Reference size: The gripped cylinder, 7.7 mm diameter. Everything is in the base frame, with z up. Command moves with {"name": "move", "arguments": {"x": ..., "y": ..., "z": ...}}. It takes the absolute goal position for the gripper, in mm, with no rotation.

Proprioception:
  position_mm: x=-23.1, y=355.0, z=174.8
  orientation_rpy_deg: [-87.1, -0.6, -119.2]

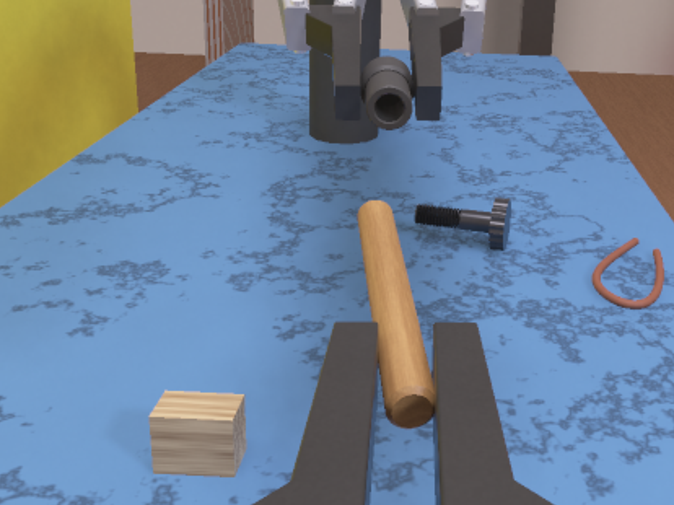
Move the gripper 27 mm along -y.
{"name": "move", "arguments": {"x": -23.1, "y": 328.0, "z": 174.8}}
